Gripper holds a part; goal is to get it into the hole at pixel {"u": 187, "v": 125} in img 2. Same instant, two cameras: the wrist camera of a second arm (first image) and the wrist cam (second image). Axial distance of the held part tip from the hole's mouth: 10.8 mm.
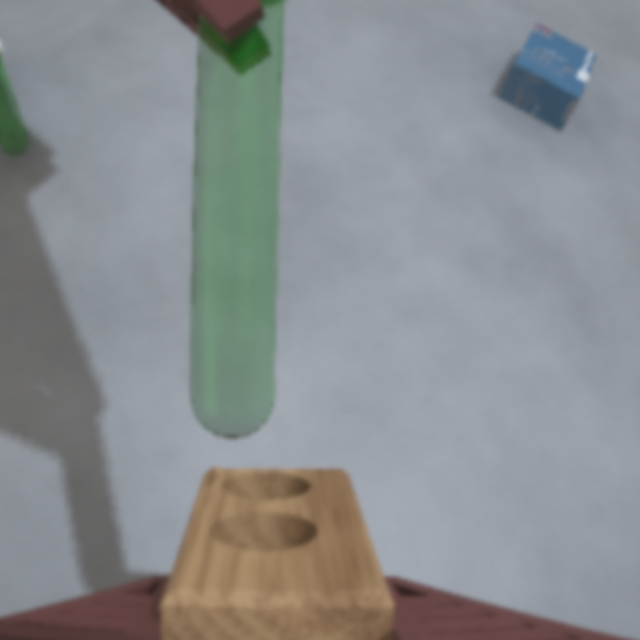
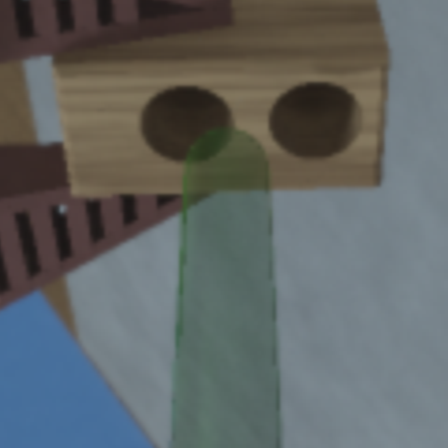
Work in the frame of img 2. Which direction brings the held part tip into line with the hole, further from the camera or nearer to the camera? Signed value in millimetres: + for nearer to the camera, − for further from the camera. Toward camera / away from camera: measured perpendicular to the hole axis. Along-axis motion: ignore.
-5

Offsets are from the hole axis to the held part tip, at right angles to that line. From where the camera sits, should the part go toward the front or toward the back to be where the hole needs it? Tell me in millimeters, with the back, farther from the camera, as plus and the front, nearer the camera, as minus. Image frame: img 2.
+5 mm

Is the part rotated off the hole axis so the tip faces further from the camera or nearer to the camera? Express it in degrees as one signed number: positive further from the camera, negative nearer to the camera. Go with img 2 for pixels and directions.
-1

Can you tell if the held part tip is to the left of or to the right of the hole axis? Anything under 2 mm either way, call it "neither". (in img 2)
Right

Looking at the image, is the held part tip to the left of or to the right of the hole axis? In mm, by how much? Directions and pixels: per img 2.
6 mm right
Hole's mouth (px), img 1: [264, 530]
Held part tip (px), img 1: [232, 436]
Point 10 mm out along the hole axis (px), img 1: [264, 455]
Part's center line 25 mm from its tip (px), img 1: [235, 245]
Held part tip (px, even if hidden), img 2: [226, 144]
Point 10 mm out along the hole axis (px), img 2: [184, 168]
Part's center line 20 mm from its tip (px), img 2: [226, 248]
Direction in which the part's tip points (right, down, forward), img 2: [0.00, -0.61, 0.79]
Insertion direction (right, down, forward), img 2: [0.00, -0.60, 0.80]
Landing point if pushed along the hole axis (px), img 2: [227, 99]
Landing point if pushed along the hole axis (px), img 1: [232, 513]

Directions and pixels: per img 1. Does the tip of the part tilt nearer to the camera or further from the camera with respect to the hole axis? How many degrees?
0 degrees
